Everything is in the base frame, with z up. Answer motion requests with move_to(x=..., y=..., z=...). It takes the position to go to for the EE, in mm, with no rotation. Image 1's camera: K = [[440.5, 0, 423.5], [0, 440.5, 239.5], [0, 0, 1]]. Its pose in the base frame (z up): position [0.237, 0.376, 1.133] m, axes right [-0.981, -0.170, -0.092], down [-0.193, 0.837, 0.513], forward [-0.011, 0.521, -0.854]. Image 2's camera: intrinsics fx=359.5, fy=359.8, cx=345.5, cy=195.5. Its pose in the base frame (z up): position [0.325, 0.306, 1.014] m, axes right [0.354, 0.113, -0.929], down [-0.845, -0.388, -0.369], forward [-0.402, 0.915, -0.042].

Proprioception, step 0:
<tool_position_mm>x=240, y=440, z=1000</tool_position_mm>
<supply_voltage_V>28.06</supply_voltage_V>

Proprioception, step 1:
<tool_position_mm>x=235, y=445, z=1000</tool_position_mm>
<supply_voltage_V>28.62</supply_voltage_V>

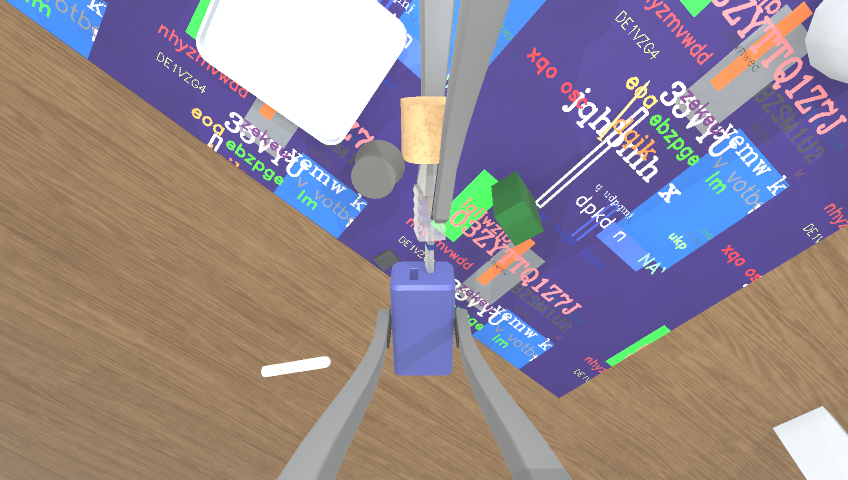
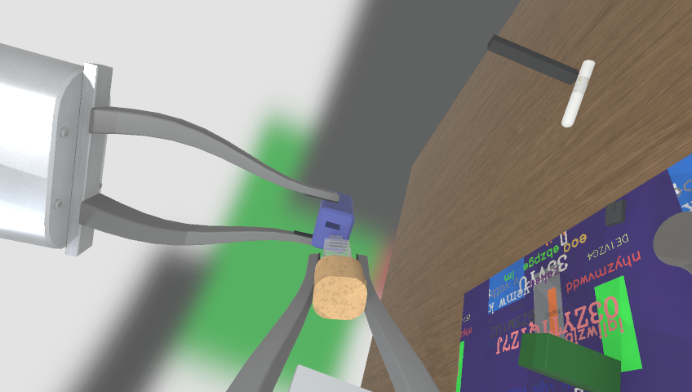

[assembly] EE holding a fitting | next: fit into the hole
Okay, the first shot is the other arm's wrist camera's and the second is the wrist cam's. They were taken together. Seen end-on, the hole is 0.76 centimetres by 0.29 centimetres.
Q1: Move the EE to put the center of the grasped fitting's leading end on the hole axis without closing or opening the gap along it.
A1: move_to(x=240, y=446, z=1003)

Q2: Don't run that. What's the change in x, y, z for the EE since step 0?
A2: x=-5, y=5, z=0
